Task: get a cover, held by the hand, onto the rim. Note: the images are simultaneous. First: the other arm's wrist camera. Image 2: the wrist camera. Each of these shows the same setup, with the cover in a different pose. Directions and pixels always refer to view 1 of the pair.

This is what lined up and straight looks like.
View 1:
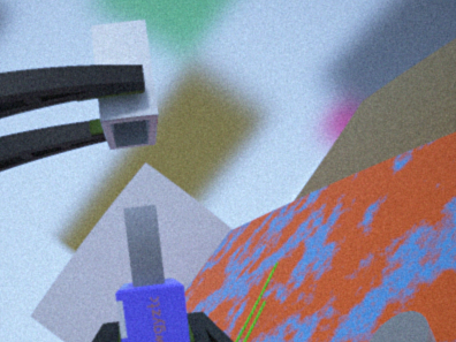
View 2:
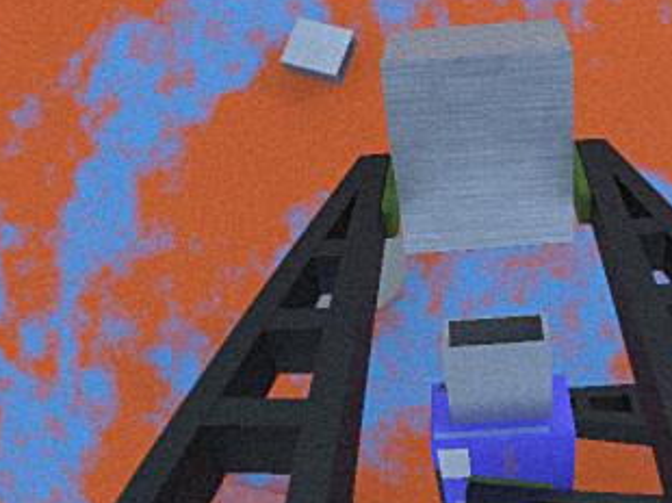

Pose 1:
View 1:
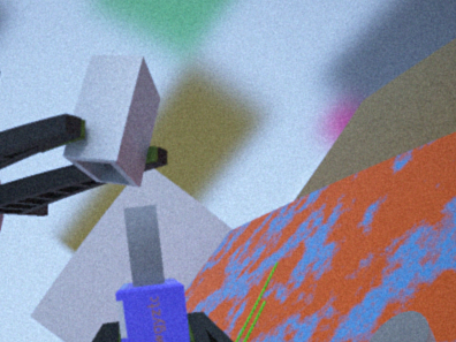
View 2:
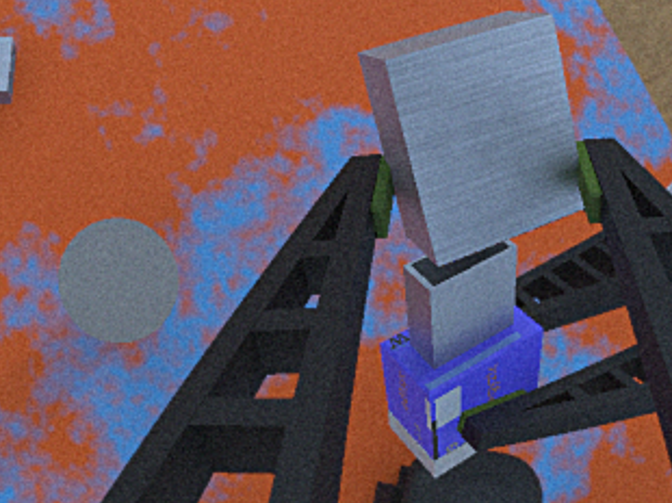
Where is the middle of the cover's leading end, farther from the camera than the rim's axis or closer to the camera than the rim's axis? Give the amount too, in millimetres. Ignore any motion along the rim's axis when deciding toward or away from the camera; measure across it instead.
Closer, 0.1 mm

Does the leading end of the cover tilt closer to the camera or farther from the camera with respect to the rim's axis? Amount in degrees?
Closer, 1°

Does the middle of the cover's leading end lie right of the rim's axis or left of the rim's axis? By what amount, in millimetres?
Left, 7.9 mm
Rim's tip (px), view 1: (140, 211)

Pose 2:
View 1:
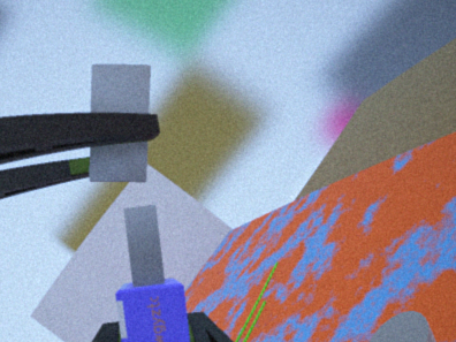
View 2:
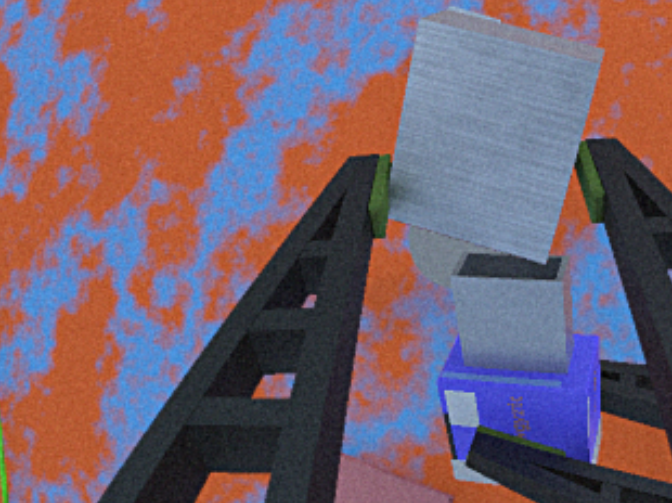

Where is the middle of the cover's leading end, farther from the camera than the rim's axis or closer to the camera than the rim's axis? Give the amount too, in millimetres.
Farther, 3.7 mm

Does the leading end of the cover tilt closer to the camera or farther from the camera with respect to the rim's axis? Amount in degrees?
Farther, 17°

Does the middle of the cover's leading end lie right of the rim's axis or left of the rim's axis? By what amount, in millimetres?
Left, 4.5 mm
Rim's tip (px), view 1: (140, 211)

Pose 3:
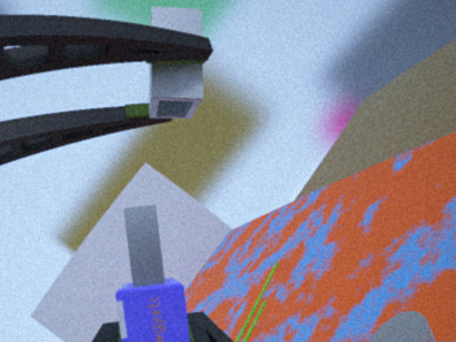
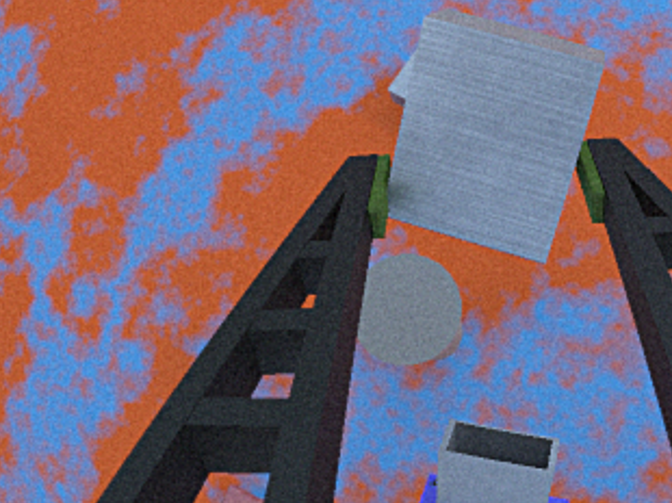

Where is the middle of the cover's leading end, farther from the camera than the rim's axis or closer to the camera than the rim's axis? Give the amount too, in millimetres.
Farther, 10.2 mm

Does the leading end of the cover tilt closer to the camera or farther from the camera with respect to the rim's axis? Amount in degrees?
Farther, 8°

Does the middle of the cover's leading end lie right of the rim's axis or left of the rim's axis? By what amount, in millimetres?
Right, 12.4 mm
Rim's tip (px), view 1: (140, 211)

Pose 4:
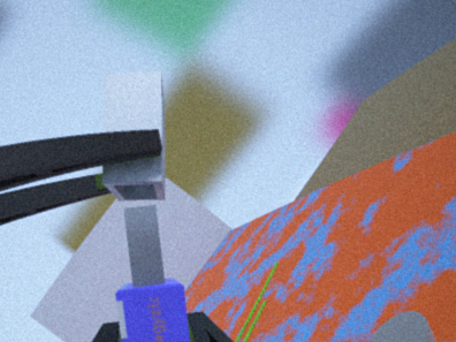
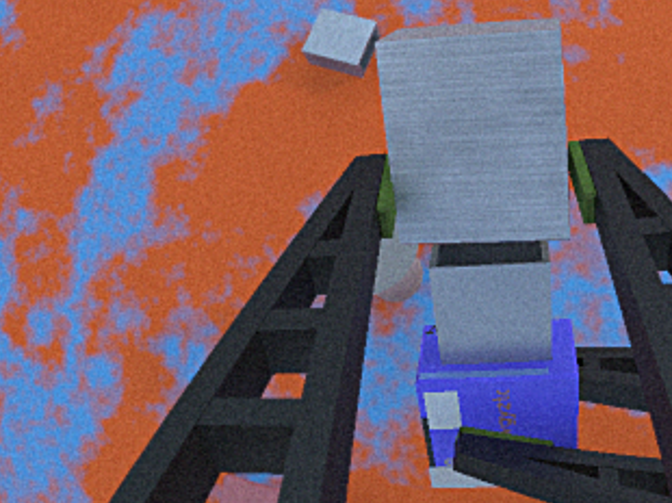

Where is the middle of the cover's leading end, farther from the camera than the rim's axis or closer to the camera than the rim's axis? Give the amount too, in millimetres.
Closer, 0.2 mm

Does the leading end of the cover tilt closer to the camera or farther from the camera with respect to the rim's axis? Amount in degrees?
Closer, 1°

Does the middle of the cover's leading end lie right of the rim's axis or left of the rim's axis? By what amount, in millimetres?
Left, 0.1 mm
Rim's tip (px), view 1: (140, 211)

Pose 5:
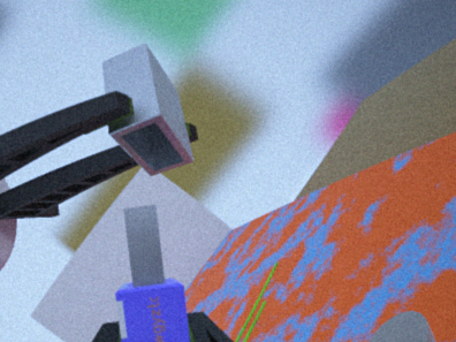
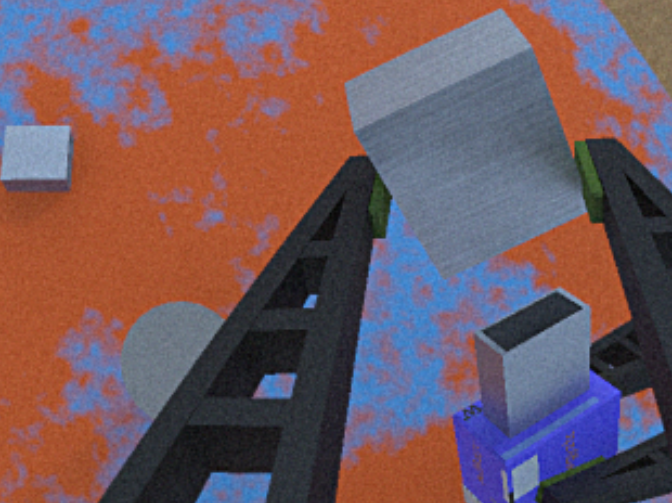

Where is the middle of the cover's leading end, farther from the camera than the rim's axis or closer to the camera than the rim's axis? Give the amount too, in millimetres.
Closer, 0.1 mm

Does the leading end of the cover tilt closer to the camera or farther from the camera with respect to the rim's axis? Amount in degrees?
Closer, 20°

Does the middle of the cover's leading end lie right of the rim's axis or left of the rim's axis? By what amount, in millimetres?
Right, 5.6 mm
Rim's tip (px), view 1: (140, 211)
